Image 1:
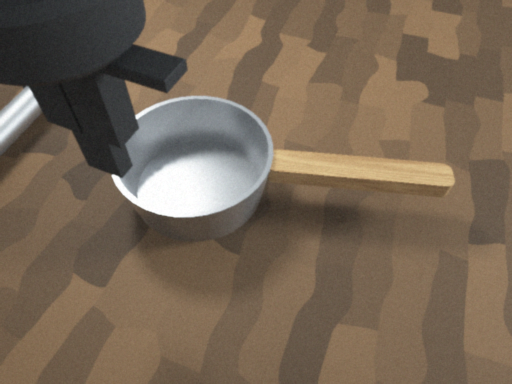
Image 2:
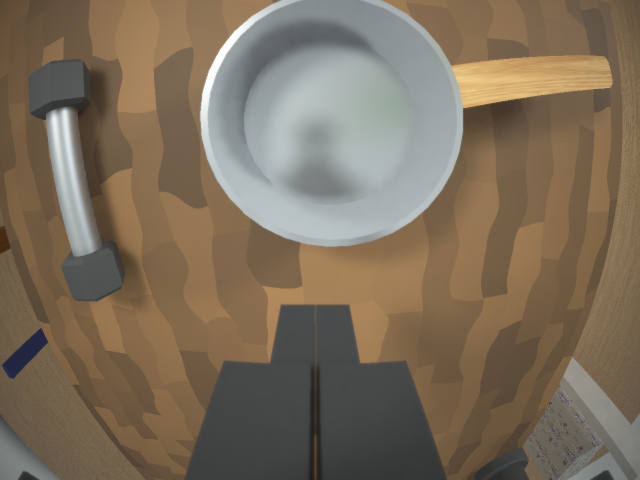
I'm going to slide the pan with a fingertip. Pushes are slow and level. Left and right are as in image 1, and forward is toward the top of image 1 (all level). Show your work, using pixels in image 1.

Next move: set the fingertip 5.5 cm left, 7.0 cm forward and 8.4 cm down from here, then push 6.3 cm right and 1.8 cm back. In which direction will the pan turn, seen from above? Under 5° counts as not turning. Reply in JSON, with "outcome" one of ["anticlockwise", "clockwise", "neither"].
Center of mass: (210, 174)
Path: (90, 167) to (162, 185)
Looking along the push, its line passes 1.7 cm right of the center of mass.
Pushing on the right turns it counterclockwise.
Answer: {"outcome": "anticlockwise"}
